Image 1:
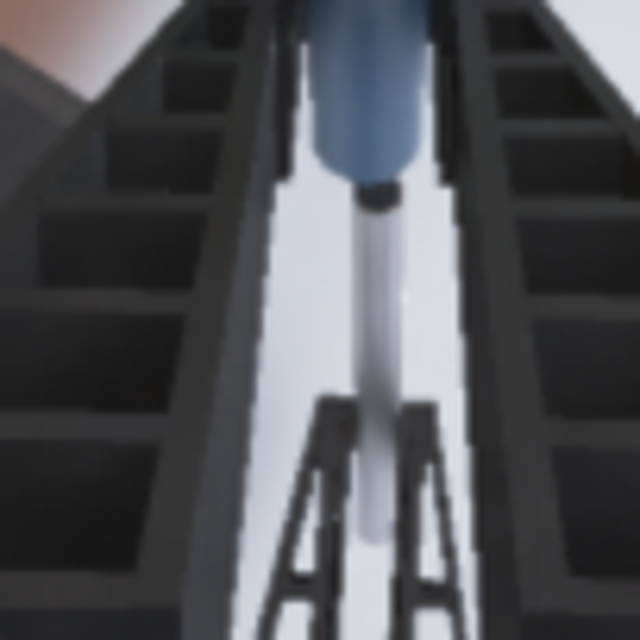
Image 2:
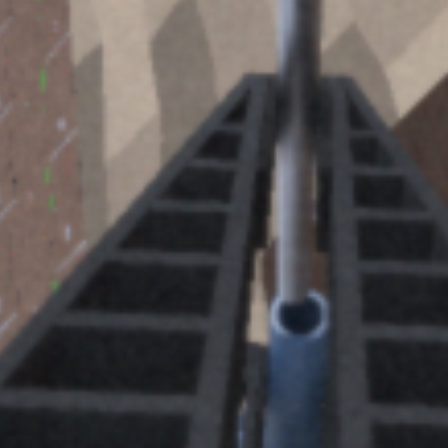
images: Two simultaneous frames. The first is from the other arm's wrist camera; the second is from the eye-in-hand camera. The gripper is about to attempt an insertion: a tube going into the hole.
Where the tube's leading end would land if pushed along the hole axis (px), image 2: [292, 315]
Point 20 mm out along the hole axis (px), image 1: [365, 228]
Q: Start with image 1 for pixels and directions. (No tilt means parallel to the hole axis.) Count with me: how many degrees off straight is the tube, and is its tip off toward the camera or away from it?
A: 2.1 degrees, away from the camera.
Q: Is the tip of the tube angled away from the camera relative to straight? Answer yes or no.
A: yes
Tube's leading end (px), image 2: [293, 289]
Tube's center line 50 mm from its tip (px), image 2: [296, 147]
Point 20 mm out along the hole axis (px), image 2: [302, 264]
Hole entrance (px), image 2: [300, 314]
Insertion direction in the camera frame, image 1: [0.01, -0.65, -0.76]
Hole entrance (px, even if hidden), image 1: [366, 138]
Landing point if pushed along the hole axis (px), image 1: [379, 141]
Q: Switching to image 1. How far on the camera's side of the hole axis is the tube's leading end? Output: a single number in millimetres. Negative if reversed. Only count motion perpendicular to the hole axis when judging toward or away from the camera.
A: 0.5
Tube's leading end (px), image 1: [378, 192]
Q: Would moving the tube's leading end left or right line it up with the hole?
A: Left
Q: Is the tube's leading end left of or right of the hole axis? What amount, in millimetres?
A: Right, 1.6 mm
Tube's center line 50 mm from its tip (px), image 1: [376, 394]
